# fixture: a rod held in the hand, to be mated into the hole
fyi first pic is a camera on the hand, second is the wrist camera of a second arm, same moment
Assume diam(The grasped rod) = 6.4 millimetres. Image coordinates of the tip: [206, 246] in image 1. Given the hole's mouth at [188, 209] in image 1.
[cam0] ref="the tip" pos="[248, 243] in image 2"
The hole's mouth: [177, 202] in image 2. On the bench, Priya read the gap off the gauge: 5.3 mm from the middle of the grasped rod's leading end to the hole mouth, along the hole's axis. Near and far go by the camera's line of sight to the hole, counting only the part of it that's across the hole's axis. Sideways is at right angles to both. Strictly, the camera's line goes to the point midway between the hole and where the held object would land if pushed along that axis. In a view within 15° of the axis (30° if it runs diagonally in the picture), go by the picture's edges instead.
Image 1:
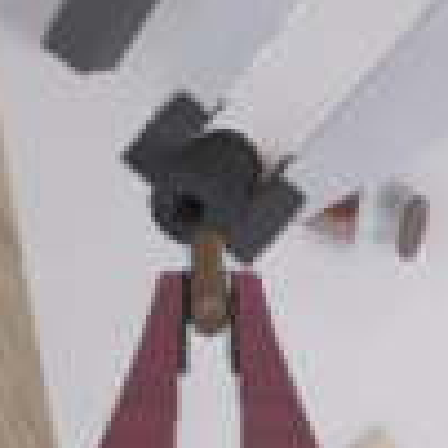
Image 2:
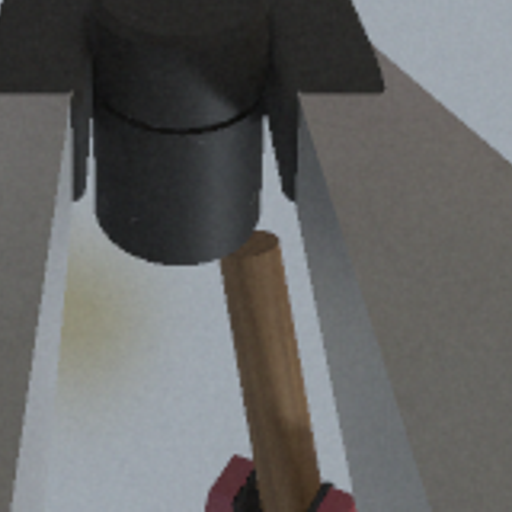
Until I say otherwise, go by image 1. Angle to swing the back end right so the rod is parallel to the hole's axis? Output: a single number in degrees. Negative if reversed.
-10.9
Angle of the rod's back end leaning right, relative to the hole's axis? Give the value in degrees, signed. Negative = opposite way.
10.9
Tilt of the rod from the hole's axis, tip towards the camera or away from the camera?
away
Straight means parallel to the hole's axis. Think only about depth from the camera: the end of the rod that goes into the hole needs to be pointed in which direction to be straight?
Toward the camera
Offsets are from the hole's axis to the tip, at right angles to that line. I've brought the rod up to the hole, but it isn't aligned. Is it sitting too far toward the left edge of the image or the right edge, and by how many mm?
The right edge, 7.2 mm
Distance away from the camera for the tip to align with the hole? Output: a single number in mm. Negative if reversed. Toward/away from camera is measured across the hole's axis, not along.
-0.6
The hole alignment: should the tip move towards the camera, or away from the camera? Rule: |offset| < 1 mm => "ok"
ok
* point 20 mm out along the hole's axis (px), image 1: [148, 257]
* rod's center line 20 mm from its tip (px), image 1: [208, 283]
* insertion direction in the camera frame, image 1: [0.36, -0.48, 0.80]
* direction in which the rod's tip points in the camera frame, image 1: [0.01, -0.34, 0.94]
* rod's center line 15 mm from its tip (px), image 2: [273, 392]
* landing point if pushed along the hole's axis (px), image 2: [249, 201]
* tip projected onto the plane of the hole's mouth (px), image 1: [215, 234]
